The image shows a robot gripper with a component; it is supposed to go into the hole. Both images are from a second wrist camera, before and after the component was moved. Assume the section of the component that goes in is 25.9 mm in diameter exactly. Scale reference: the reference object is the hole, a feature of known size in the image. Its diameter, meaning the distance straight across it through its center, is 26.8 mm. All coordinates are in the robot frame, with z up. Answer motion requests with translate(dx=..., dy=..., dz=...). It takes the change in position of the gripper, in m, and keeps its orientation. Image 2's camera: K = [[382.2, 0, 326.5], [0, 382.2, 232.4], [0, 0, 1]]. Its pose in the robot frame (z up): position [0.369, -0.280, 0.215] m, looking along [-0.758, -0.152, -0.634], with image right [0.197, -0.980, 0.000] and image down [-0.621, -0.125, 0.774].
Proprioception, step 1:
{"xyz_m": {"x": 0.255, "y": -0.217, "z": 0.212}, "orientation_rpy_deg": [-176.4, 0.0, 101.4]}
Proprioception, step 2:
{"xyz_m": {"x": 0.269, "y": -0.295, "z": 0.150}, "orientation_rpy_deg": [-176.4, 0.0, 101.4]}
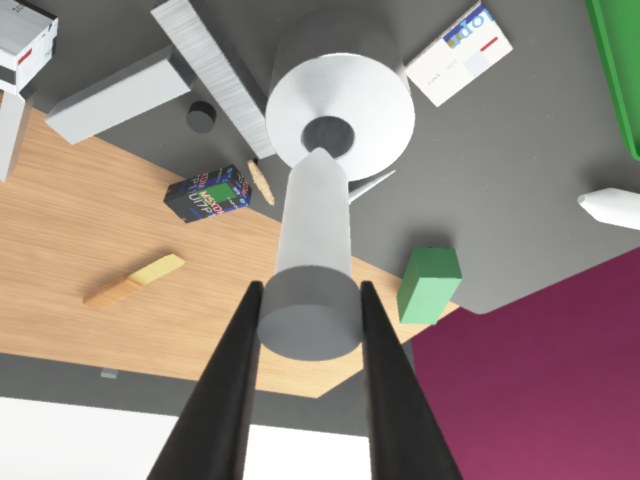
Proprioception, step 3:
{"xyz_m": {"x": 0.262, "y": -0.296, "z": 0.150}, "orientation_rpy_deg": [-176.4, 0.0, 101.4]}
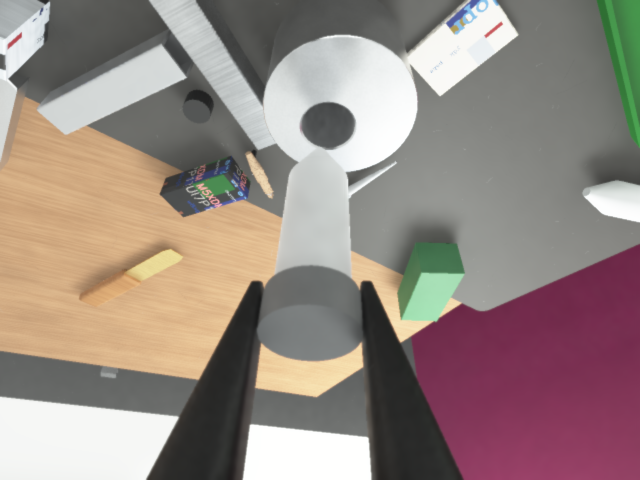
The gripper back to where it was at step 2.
translate(dx=0.007, dy=0.001, dz=0.000)
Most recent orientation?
[-176.4, 0.0, 101.4]
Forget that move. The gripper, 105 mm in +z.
translate(dx=0.000, dy=0.000, dz=0.105)
